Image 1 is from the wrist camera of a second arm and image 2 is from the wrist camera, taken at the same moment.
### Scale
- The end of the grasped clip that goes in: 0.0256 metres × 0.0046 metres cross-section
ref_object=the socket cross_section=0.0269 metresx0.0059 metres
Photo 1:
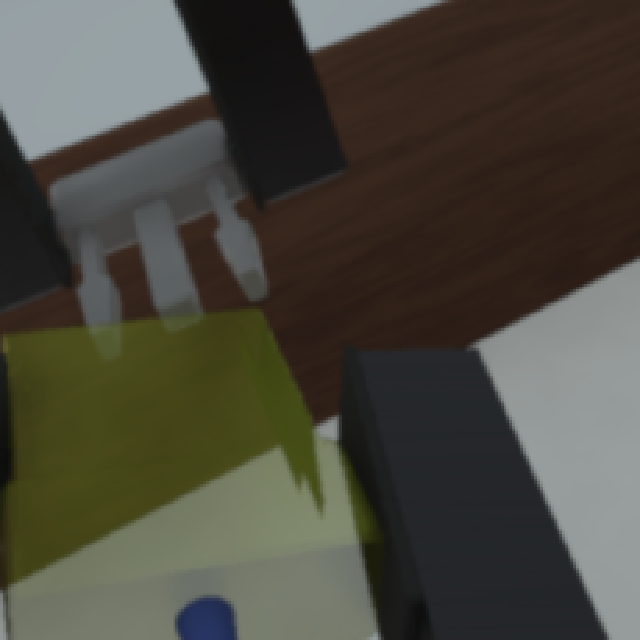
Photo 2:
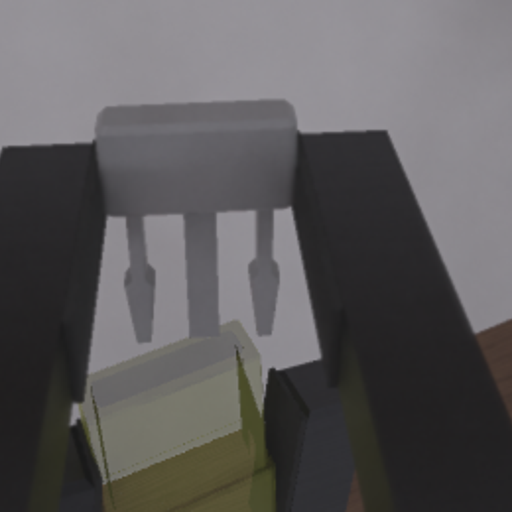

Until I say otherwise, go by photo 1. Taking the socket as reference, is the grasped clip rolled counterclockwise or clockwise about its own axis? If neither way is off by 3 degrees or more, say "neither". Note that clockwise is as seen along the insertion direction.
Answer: Clockwise
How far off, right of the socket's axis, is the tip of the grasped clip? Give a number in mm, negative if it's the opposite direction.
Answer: 6.9
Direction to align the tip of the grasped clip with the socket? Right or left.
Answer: Left
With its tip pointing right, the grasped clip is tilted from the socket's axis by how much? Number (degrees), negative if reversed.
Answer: -2
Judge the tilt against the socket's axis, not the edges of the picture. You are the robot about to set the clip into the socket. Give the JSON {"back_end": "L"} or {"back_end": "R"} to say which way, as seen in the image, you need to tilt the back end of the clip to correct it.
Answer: {"back_end": "L"}
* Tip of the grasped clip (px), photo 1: (180, 315)
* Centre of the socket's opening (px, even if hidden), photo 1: (135, 355)
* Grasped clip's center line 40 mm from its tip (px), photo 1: (143, 177)
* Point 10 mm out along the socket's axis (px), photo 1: (124, 313)
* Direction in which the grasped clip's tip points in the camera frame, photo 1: [0.20, 0.46, -0.87]
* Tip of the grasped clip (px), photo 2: (204, 329)
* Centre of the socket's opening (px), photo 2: (168, 367)
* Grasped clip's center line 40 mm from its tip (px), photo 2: (196, 133)
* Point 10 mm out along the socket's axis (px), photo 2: (163, 323)
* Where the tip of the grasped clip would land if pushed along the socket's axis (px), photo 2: (206, 356)
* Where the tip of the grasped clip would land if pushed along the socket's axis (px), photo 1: (190, 342)
